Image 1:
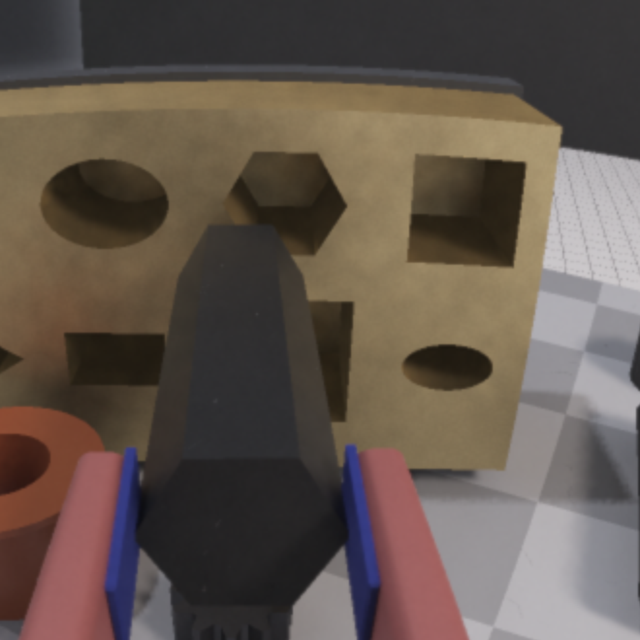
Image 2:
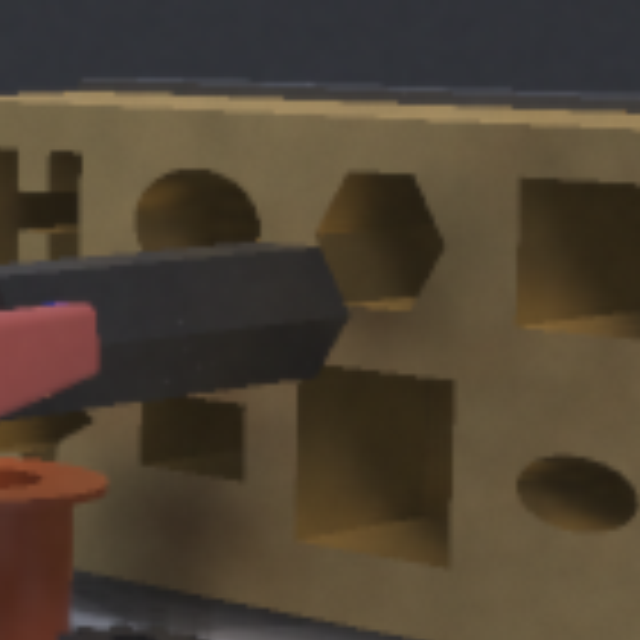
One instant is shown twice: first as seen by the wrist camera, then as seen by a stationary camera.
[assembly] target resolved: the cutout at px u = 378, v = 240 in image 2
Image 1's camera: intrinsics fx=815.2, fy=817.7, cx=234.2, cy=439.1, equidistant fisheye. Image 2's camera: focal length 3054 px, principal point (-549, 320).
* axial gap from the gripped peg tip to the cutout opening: 14 mm
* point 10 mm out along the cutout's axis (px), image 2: (344, 244)
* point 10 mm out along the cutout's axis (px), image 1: (284, 217)
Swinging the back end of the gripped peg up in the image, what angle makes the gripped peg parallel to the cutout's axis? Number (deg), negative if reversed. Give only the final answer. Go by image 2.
0
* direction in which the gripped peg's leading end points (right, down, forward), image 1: [0.00, -0.54, 0.84]
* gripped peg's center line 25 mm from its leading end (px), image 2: (204, 318)
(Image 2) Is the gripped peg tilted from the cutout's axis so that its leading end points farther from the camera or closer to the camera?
farther
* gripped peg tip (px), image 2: (285, 309)
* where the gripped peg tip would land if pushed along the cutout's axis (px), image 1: (243, 254)
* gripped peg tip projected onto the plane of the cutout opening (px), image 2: (333, 303)
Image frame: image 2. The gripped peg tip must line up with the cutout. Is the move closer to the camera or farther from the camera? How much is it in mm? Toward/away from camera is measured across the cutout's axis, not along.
12 mm closer
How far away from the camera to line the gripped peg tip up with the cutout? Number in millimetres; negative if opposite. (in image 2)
-12
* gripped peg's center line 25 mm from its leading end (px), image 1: (240, 321)
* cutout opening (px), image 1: (285, 204)
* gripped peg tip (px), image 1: (240, 276)
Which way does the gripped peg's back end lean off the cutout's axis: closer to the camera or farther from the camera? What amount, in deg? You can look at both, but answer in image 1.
1° closer
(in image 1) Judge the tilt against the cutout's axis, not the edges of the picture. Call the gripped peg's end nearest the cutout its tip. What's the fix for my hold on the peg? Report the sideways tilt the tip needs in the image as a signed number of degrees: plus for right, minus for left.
3°
